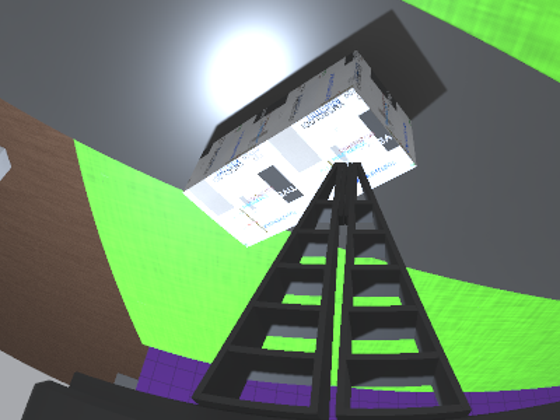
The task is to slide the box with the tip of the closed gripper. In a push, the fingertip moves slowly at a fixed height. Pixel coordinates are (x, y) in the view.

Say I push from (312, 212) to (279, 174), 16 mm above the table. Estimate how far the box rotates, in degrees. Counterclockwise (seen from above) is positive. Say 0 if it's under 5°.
-21
